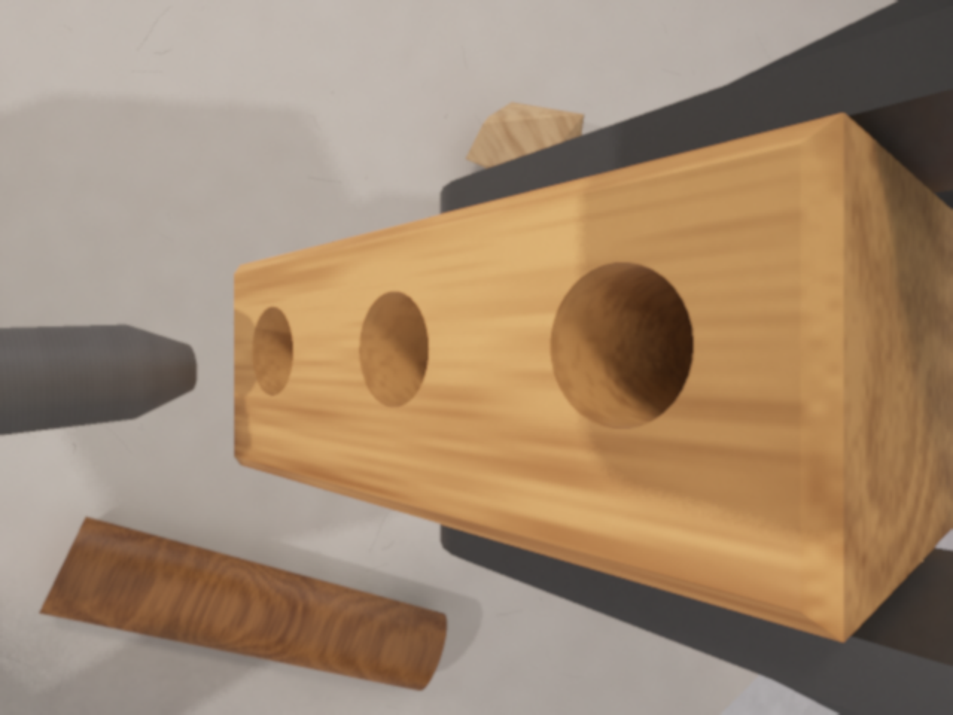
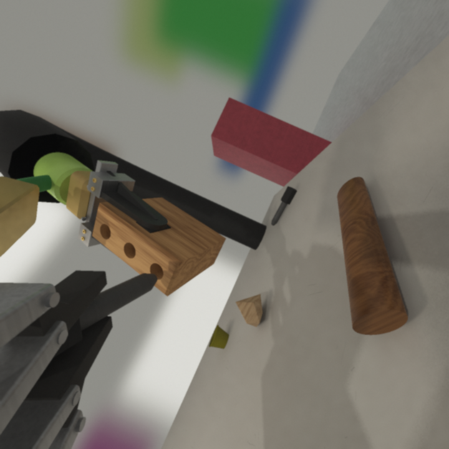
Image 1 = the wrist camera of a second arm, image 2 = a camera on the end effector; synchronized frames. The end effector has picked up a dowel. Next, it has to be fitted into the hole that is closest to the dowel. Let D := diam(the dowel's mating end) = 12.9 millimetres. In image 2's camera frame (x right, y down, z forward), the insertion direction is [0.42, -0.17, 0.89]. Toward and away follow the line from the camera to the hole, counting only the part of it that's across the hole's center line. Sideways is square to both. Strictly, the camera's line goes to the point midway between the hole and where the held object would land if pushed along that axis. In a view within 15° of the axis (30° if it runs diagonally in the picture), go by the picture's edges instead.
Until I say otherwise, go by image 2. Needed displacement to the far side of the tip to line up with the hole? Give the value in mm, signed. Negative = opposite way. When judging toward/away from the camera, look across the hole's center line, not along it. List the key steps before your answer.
Image 2: tip at (153, 278), hole at (156, 271)
Image 1: tip at (189, 367), hole at (271, 351)
Let g be the gap along the axis, d the offset away from image 2's camera, and s the offset downward in image 2
s ≈ 3.5 mm
In image 2 it looks 3.7 mm out along the axis: 0.74 g + 0.67 d - 0.01 s = 3.7
In image 1 it looks 11.2 mm out along the axis: 0.9 g - 0.24 d + 0.37 s = 11.2
Solving: g = 9.6 mm, d = -5.1 mm
Final answer: 5.1

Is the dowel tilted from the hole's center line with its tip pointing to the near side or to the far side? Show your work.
If it were straight, the dowel would be seen about 49° from end-on
It's seen about 45° from end-on
Its back end leans 49 - 45 = 4° to the near side, so its tip points to the far side
Final answer: Far side
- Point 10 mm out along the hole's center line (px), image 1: (202, 350)
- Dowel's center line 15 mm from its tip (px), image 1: (65, 376)
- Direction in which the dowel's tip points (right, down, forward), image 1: [0.73, -0.07, 0.68]
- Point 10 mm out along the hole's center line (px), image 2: (146, 276)
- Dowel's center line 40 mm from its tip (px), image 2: (102, 304)
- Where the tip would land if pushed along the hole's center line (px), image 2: (162, 273)
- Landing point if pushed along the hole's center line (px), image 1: (254, 366)
